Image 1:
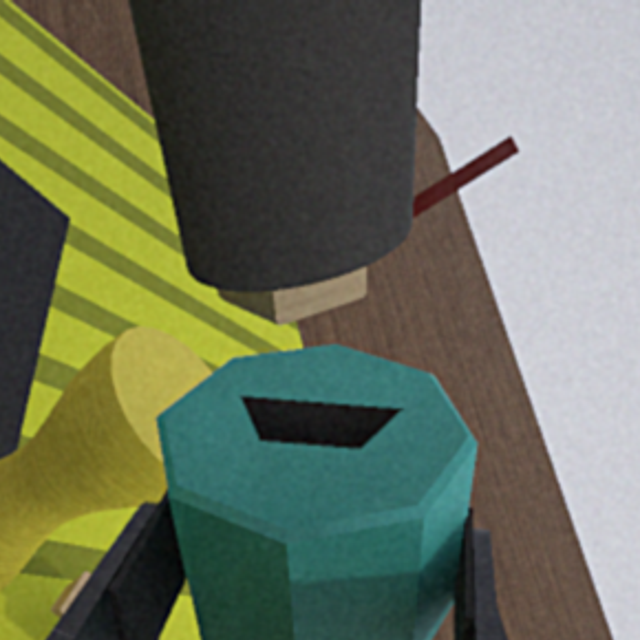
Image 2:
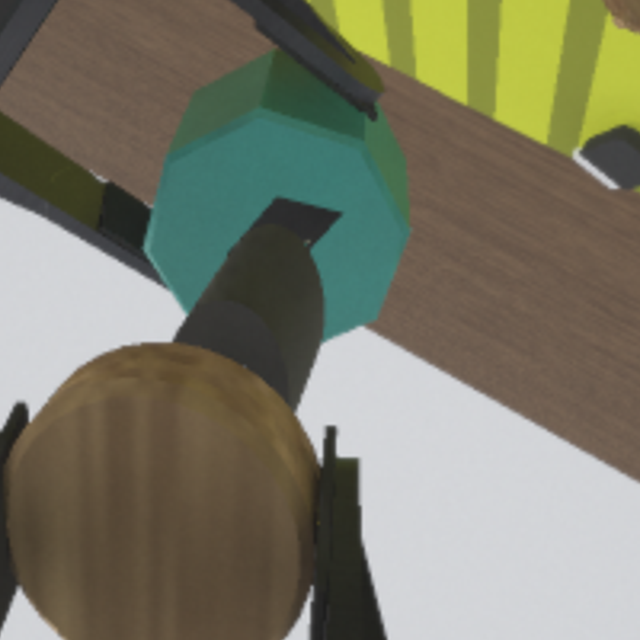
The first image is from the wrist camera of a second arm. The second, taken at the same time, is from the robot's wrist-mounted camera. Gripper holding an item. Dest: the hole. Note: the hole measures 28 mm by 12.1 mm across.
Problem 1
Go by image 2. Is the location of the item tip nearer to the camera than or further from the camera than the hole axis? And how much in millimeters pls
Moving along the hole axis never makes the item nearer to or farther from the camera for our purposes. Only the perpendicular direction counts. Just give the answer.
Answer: 0.3 mm further
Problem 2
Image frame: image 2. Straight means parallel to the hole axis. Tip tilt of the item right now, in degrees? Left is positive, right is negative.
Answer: -7°
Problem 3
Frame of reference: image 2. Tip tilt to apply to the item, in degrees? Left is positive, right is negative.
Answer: +7°
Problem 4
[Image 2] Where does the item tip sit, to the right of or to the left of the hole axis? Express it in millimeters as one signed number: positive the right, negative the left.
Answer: 2.4
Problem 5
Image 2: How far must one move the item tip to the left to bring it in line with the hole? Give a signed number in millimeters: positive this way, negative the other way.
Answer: 2.4
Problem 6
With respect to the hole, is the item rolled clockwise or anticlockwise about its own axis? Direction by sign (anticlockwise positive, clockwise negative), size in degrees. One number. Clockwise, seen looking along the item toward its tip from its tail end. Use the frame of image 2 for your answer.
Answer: 36
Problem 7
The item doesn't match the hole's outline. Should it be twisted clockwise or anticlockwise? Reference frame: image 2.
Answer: clockwise
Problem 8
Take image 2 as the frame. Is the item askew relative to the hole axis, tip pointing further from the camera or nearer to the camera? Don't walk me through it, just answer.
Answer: further
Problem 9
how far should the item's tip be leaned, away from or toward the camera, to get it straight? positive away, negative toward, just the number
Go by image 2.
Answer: -4°
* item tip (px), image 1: [307, 294]
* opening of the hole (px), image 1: [316, 423]
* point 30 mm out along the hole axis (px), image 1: [309, 245]
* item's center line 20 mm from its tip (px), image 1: [297, 160]
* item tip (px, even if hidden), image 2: [278, 297]
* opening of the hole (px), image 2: [275, 244]
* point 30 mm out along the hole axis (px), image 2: [262, 316]
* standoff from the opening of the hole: 21.5 mm
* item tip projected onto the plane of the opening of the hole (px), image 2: [286, 247]
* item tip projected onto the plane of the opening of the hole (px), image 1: [312, 414]
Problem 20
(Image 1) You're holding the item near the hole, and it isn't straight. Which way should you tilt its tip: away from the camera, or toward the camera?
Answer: toward
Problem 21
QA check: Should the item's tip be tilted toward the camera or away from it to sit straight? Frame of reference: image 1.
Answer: The tip should be tilted 8° toward the camera.
